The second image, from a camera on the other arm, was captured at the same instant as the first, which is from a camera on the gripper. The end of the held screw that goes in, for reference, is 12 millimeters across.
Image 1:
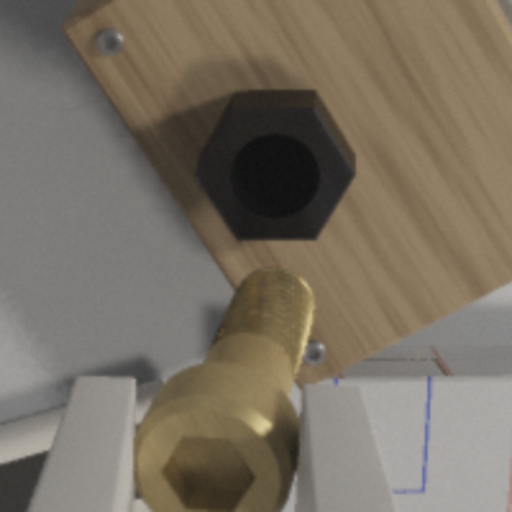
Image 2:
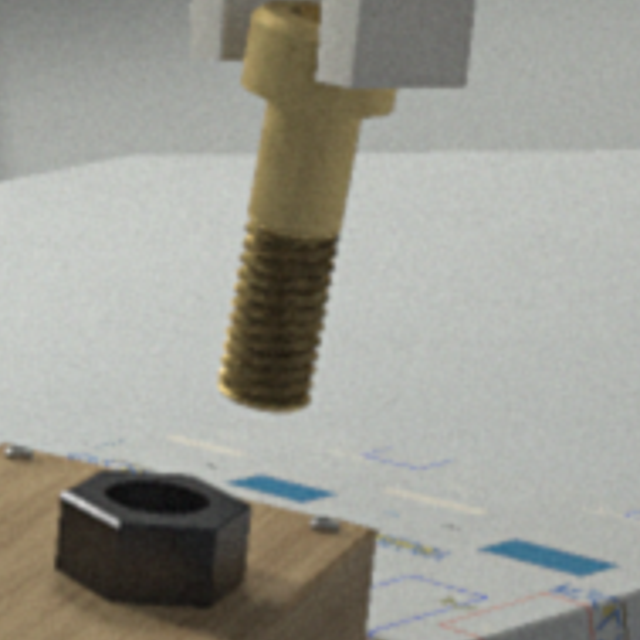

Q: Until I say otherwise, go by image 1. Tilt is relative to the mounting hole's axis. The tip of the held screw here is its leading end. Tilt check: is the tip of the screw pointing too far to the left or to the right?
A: right
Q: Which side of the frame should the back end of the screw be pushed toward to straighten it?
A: Right
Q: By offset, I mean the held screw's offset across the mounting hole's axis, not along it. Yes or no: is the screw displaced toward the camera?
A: No
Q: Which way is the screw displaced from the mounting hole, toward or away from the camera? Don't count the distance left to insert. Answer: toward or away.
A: away
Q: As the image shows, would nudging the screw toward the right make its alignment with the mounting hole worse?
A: Yes
